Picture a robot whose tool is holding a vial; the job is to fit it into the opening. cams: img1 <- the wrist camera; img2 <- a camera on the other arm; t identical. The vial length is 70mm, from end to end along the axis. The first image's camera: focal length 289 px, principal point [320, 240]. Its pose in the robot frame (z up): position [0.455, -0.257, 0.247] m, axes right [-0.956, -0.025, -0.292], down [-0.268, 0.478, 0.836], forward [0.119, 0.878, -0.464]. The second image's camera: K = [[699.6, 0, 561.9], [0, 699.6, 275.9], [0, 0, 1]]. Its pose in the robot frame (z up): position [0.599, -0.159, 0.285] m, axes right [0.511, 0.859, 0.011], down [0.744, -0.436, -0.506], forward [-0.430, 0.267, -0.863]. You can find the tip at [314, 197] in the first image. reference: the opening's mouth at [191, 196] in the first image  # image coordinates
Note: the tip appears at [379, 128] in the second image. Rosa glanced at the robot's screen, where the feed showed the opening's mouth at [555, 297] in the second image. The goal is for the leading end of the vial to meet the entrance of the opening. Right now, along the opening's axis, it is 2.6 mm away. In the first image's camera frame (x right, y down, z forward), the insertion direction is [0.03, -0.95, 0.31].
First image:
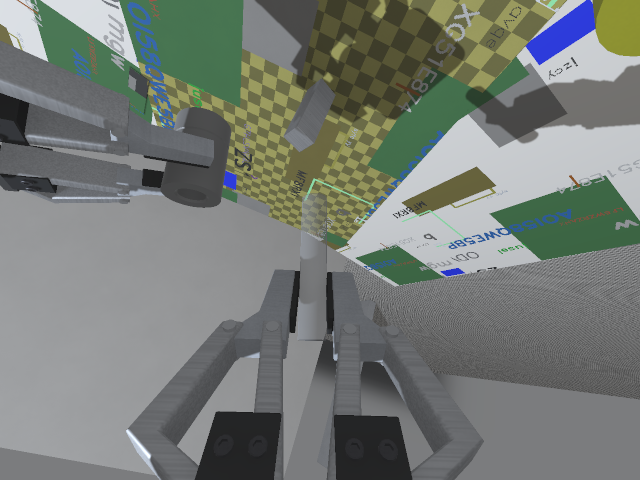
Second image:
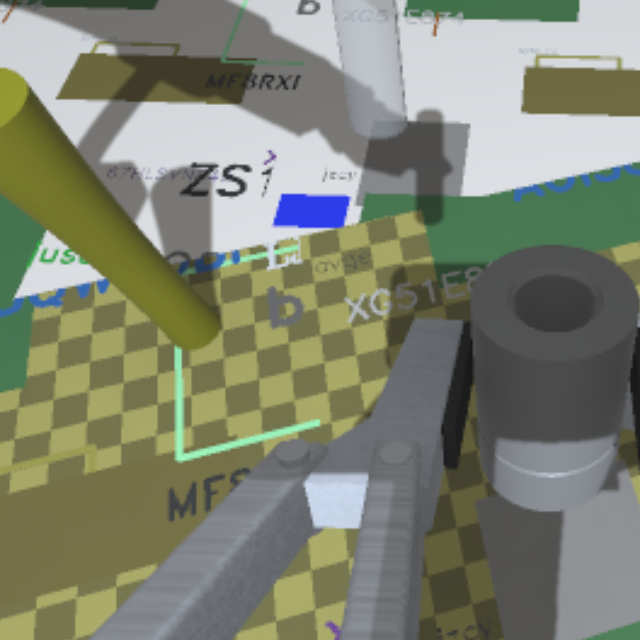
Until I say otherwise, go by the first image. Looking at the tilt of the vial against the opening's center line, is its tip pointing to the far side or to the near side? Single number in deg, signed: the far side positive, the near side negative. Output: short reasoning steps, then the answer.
If it were straight, the vial would be seen about 64° from end-on
It's seen about 66° from end-on
Its back end leans 66 - 64 = 2° to the far side, so its tip points to the near side
So: -2
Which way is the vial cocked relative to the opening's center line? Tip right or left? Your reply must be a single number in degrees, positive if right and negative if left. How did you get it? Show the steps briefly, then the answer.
Tip at [314, 197]
50 mm back along its center line: [312, 295]
If it were straight, that would be at [310, 295]
The difference has a component of 2.8 px right
At about 2.09 px/mm, that's 2.8 / 2.09 = 1.3 mm
Its back end leans asin(1.3 / 50) = 1° that way, so its tip points left
So: -1
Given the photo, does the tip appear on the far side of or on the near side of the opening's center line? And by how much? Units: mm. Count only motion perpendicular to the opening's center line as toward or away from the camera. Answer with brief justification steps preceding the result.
The first image: tip at [314, 197], opening at [191, 196]
The second image: tip at [379, 128], opening at [555, 297]
Let g be the gap along the axis, d the offset away from the first image's camera, and s the offset to the right in the first image
s ≈ 63.1 mm
In the first image it looks -12.5 mm out along the axis: 0.92 g + 0.39 d - 0.08 s = -12.5
In the second image it looks -42.8 mm across the axis (right is positive): 0.96 d - 0.28 s = -42.8
Solving: g = 3.0 mm, d = -26.2 mm
So: 26.2 mm to the near side
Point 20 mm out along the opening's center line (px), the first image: [185, 230]
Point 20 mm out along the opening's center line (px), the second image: [559, 206]
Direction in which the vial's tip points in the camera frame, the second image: [-0.05, 0.77, 0.63]
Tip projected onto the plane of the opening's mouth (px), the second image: [381, 137]
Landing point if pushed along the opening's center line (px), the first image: [314, 193]
